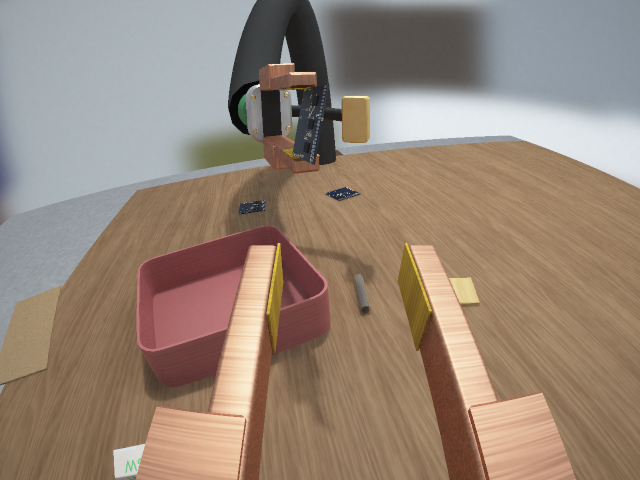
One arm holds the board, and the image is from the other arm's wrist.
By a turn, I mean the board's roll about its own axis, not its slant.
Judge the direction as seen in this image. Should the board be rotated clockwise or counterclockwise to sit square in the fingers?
Counterclockwise

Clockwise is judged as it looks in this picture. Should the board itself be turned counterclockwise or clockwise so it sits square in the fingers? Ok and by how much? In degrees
Counterclockwise, 14°

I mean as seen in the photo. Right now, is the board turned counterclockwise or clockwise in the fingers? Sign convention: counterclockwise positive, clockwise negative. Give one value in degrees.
-14

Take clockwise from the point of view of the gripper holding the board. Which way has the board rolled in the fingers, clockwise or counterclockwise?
Counterclockwise
